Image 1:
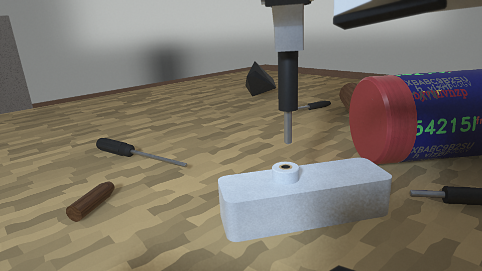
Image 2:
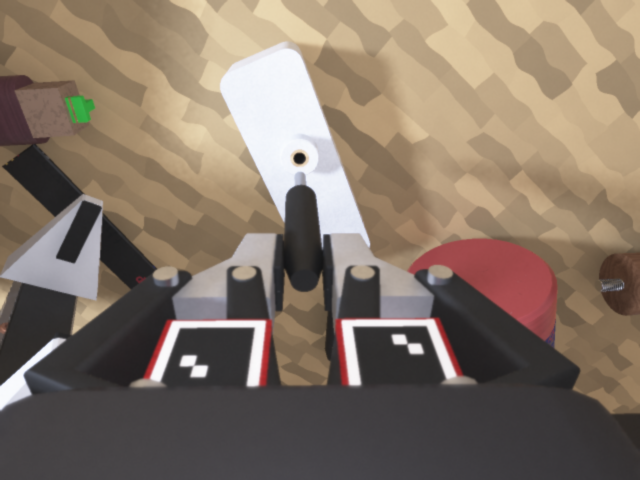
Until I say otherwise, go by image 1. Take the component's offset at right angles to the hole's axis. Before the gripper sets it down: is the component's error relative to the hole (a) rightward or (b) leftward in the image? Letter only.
a

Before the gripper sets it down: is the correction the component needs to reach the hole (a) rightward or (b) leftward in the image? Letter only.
b

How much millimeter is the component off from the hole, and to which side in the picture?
1.4 mm to the right
